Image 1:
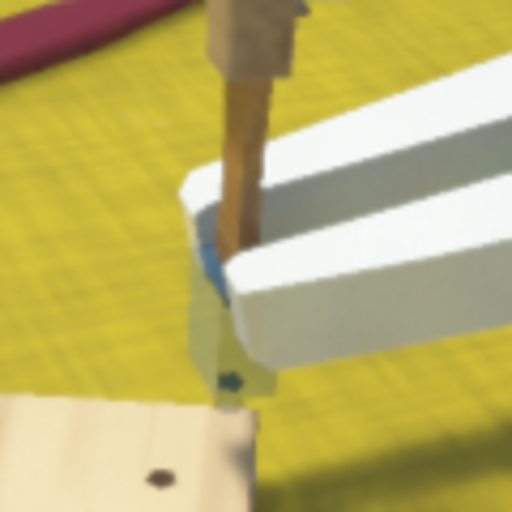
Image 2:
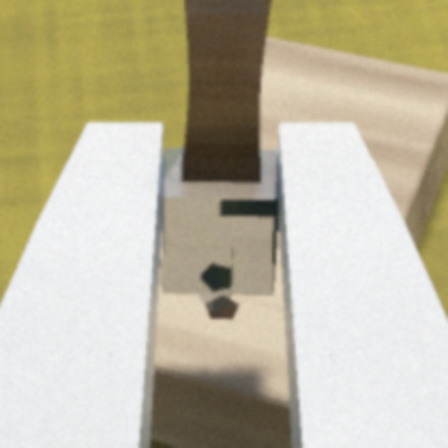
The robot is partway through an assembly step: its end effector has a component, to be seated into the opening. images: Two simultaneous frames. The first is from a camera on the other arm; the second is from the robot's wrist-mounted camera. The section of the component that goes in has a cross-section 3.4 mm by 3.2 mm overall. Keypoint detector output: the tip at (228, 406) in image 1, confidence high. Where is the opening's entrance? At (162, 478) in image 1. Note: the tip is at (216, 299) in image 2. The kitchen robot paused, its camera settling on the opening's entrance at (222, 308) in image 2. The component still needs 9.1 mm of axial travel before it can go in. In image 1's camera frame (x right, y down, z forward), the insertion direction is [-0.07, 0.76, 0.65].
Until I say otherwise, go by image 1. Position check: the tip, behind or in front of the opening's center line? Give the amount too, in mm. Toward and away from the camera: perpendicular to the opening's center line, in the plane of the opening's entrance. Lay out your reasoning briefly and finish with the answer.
Image 1: tip at (228, 406), opening at (162, 478)
Image 2: tip at (216, 299), opening at (222, 308)
Let g be the gap along the axis, d the offset away from image 1's camera, and s the offset to the right in image 1
s ≈ 7.5 mm
In image 1 it looks 8.1 mm out along the axis: 0.79 g + 0.62 d - 0.02 s = 8.1
In image 2 it looks -0.5 mm across the axis (right is positive): 0.95 d - 0.3 s = -0.5
Solving: g = 9.0 mm, d = 1.8 mm
Answer: behind, 1.8 mm
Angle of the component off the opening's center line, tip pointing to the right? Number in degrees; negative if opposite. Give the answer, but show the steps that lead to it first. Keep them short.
Tip at (228, 406)
30 mm back along its center line: (243, 157)
If it were straight, that would be at (235, 164)
The difference has a component of 7.7 px to the right
At about 9.89 px/mm, that's 7.7 / 9.89 = 0.8 mm
Its tail end leans asin(0.8 / 30) = 2° that way, so its tip points to the left
Answer: -2
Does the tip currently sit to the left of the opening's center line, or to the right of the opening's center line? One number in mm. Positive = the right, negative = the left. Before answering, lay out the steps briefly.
Tip at (228, 406), opening at (162, 478)
Gap along the axis ≈ 9.1 mm
Pushed straight in, it lands at (226, 470)
Its miss has a component of 64.7 px to the right
Scale that way ≈ 8.67 px/mm
Offset = 64.7 / 8.67 = 7.5 mm
Answer: 7.5
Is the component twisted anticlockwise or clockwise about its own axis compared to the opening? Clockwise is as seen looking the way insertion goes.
anticlockwise
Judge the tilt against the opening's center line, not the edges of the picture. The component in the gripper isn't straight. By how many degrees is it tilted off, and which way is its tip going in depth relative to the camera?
3°, tip toward the camera
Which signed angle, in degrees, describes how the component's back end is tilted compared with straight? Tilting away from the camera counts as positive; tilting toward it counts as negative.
+3°
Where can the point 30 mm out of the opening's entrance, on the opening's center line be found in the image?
(161, 249)
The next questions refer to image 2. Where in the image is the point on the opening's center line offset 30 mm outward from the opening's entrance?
(217, 92)
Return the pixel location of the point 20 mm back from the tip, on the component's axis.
(222, 155)
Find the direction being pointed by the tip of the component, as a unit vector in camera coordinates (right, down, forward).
[-0.03, 0.82, 0.57]
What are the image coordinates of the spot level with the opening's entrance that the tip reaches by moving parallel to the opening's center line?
(218, 361)
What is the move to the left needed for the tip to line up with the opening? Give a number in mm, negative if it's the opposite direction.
-0.5
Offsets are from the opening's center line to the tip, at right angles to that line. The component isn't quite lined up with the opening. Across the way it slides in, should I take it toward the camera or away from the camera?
away
